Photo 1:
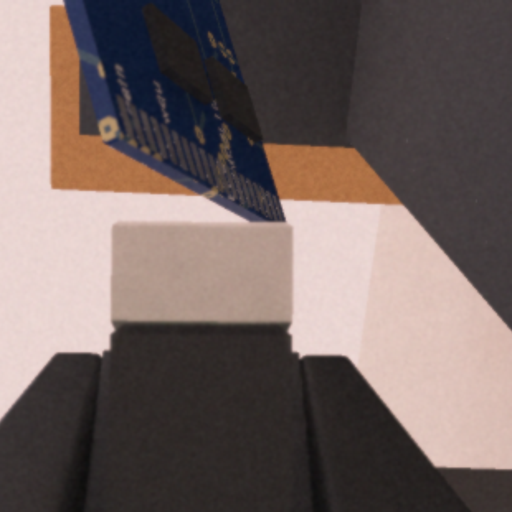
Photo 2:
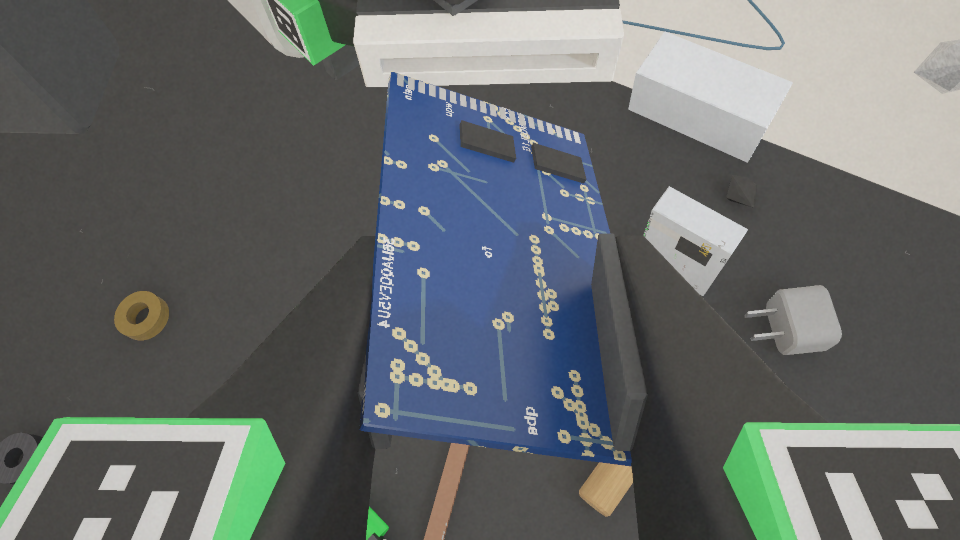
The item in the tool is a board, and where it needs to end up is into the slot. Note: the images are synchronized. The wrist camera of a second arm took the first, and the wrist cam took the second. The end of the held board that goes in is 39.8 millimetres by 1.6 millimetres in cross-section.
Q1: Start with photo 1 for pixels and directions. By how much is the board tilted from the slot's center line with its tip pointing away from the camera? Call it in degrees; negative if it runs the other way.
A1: -3
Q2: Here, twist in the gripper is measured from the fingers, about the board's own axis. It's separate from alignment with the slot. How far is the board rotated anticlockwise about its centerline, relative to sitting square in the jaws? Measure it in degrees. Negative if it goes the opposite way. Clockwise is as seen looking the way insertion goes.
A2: -24
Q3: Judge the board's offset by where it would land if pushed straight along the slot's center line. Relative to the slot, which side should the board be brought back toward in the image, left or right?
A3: Left
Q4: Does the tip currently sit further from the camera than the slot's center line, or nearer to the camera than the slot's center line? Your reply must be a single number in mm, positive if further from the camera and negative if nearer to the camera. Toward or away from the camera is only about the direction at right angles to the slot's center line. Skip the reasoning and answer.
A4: 0
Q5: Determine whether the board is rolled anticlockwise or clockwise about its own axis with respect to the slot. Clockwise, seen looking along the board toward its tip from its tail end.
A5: Clockwise
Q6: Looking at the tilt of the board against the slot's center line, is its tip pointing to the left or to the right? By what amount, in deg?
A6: 16 deg right
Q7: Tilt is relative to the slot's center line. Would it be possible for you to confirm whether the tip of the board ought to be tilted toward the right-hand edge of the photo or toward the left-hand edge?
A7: It ought to be tilted toward the left-hand edge.
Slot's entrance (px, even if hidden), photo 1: [201, 297]
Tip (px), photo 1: [214, 197]
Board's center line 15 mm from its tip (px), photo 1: [171, 52]
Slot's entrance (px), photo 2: [488, 63]
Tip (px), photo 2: [491, 107]
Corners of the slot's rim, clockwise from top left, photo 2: [379, 59], [598, 53], [595, 68], [383, 73]
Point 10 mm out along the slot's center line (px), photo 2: [489, 104]
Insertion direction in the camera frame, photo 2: [-0.01, -0.91, 0.41]
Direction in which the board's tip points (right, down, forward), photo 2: [-0.05, -0.76, 0.65]
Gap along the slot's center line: 10 mm
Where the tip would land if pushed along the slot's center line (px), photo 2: [490, 67]
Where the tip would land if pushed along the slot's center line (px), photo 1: [213, 298]
